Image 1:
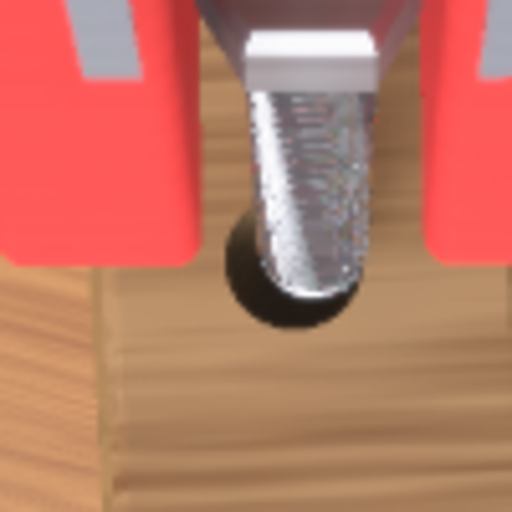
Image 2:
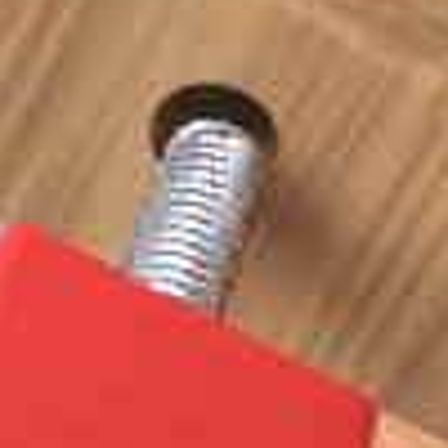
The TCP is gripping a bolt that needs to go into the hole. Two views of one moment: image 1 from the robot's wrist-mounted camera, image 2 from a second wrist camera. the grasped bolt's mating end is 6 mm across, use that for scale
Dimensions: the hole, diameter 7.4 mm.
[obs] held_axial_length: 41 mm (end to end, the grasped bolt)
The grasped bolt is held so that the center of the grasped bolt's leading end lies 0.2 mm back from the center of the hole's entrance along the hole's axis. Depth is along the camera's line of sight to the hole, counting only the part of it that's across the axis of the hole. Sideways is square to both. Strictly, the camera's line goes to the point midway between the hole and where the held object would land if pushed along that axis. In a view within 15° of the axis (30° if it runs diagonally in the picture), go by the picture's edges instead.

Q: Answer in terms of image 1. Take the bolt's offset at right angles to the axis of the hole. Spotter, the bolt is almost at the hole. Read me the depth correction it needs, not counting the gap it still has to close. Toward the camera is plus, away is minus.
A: +0.7 mm
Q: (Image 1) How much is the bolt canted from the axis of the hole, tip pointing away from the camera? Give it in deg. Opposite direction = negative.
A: -1.8
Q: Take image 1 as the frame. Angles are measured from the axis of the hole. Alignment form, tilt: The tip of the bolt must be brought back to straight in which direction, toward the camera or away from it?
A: The tip must be brought back 1.8° away from the camera.
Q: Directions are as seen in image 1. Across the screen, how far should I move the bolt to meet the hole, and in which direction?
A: 1.1 mm to the left
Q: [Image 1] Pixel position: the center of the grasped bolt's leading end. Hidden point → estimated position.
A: (313, 245)
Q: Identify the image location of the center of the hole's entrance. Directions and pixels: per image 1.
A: (293, 261)
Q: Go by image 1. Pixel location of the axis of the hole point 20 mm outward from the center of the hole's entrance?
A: (282, 146)
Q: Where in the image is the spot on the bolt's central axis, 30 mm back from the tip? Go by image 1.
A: (309, 34)
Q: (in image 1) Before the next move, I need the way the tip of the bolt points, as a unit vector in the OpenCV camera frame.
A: [-0.04, 0.06, 1.00]
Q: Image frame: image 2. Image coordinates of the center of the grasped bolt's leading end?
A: (217, 162)
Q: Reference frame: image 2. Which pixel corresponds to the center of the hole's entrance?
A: (214, 139)
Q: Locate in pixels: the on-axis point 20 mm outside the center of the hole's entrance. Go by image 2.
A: (131, 339)
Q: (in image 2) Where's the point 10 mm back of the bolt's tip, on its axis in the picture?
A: (182, 262)
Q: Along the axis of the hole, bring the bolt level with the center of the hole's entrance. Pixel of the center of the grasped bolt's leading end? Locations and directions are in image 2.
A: (218, 159)
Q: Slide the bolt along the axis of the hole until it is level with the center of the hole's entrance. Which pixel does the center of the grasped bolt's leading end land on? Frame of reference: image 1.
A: (313, 246)
